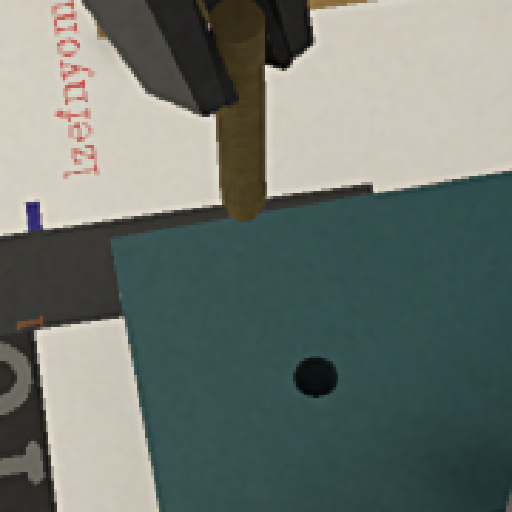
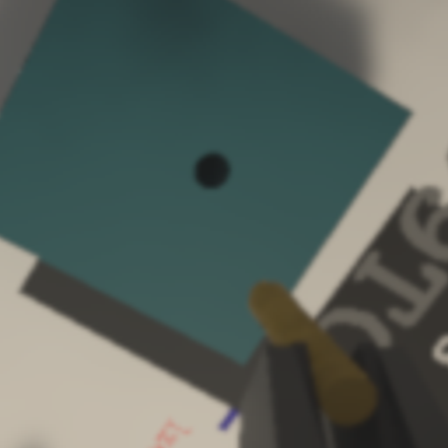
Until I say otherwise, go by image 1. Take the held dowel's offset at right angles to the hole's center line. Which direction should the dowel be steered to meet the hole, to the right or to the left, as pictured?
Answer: It should be steered to the right.
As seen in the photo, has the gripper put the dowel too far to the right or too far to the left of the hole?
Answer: It has put it too far to the left.
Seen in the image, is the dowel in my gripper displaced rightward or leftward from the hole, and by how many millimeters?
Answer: Leftward, 10 mm
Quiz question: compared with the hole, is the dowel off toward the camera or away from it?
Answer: Away from it
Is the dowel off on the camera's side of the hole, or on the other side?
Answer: the other side
